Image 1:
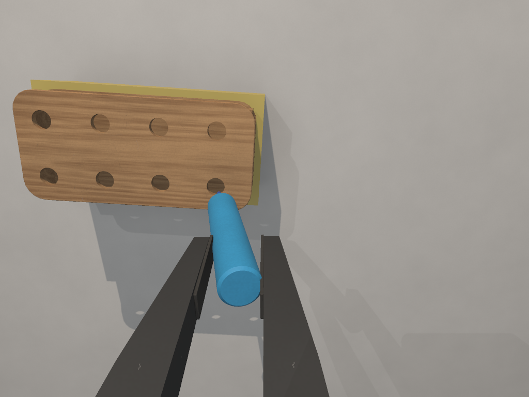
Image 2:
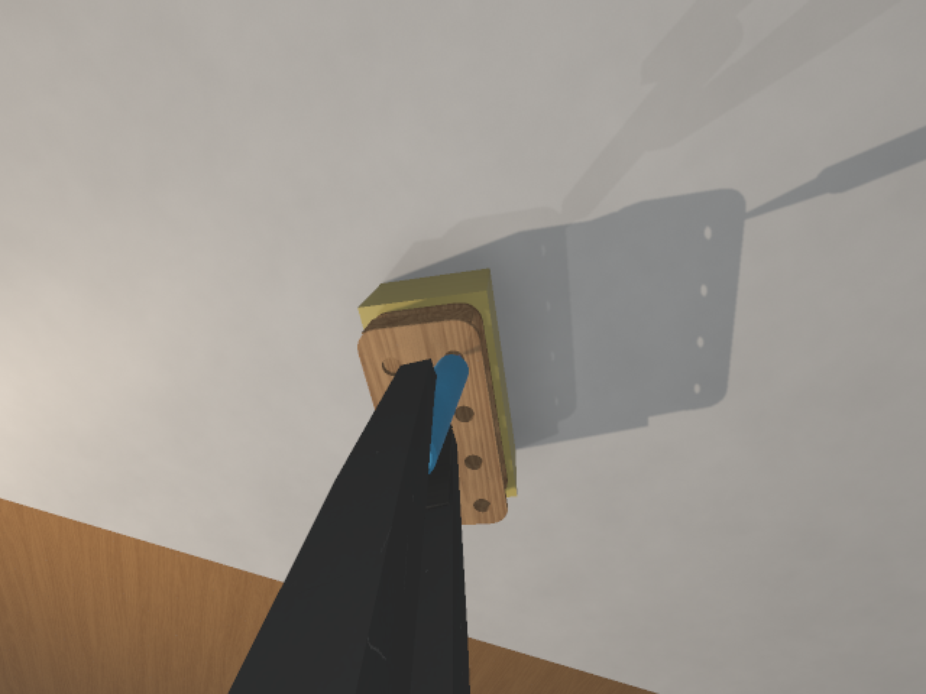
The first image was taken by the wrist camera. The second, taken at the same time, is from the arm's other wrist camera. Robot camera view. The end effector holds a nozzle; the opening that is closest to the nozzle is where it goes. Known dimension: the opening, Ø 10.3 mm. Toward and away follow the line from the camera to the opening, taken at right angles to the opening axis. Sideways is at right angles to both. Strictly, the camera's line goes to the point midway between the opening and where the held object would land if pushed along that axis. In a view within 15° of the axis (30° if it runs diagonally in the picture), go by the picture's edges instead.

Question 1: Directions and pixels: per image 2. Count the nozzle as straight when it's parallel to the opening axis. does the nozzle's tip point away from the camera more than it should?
yes
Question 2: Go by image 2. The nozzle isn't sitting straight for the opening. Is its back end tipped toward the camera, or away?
Toward
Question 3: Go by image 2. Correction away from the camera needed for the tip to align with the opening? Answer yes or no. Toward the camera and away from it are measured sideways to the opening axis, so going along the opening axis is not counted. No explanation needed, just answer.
yes
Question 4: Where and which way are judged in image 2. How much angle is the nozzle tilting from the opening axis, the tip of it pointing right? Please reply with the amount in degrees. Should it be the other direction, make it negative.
4
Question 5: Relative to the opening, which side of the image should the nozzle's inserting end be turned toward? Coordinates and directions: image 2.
Left
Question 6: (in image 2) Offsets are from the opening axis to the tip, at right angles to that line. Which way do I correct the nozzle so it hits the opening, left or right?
left
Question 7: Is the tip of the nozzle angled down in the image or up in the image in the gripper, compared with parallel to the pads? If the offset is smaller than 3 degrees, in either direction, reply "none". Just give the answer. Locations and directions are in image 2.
down
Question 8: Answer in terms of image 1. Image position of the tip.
(218, 193)
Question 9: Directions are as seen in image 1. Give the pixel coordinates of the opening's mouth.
(215, 186)
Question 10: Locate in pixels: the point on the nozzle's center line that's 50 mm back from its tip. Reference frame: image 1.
(226, 227)
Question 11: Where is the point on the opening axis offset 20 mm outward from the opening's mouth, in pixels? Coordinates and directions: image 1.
(210, 197)
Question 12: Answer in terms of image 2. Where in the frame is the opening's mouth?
(453, 360)
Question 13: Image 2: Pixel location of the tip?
(459, 356)
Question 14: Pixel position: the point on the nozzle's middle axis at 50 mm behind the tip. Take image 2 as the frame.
(441, 392)
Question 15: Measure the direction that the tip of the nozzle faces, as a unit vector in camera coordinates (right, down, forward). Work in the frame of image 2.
[0.12, -0.24, 0.96]
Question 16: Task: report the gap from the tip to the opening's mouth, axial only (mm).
2 mm
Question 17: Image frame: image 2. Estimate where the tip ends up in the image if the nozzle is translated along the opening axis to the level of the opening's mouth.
(459, 355)
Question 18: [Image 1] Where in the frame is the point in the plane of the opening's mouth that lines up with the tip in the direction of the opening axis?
(219, 192)
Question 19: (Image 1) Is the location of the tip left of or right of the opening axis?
right
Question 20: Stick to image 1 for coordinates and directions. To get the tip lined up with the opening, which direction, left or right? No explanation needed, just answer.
left
